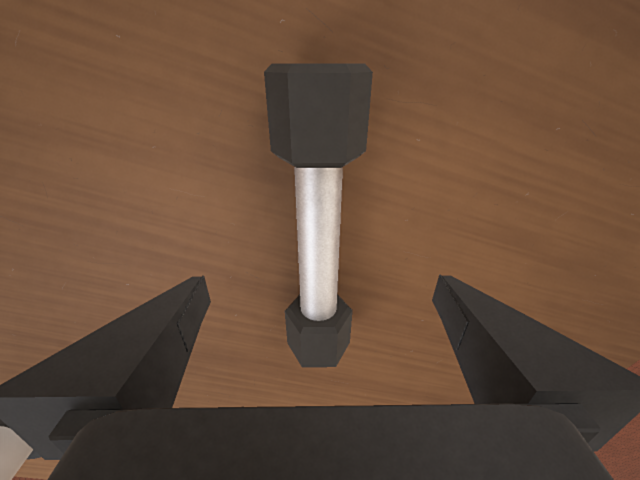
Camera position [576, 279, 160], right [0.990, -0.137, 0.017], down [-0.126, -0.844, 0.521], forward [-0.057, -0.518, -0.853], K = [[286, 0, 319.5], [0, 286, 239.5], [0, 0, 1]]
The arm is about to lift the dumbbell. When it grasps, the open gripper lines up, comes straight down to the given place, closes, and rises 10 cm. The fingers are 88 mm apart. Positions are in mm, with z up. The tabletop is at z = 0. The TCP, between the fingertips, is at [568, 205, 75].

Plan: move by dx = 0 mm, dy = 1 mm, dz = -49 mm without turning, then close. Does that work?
No.
